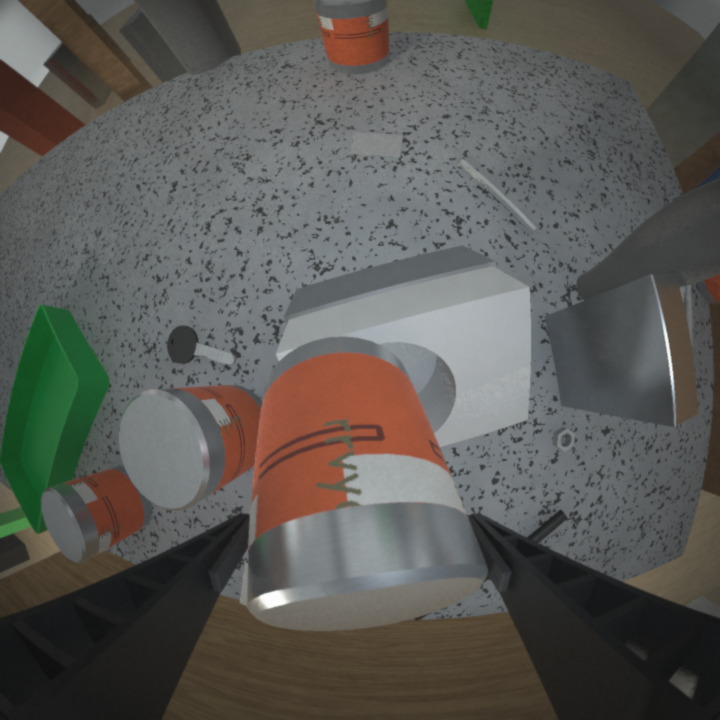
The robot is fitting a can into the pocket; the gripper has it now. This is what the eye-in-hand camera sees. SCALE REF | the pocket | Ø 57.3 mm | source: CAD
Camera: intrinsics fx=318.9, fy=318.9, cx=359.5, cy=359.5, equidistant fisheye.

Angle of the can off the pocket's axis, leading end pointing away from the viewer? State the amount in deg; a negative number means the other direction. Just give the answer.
-6
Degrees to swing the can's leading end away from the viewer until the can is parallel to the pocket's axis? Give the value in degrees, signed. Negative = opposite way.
6
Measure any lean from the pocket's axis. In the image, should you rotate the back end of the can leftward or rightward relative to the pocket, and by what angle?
Leftward, 5°
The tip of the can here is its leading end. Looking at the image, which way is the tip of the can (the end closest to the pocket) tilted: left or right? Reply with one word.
left
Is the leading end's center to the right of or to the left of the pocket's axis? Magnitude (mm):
Left, 20.8 mm
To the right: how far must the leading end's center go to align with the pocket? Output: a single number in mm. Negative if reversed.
20.8
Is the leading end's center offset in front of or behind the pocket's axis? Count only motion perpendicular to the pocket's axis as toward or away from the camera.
In front
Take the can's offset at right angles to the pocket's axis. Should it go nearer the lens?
No
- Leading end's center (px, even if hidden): (337, 397)
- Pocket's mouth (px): (391, 403)
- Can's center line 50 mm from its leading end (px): (355, 518)
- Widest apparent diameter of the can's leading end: 135 px
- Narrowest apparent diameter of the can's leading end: 103 px
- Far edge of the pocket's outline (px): (393, 450)
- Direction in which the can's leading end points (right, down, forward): [-0.14, -0.56, 0.82]
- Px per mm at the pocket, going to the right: 2.4
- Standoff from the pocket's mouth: 9.4 mm
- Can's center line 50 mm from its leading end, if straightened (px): (337, 510)
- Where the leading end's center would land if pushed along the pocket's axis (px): (337, 384)
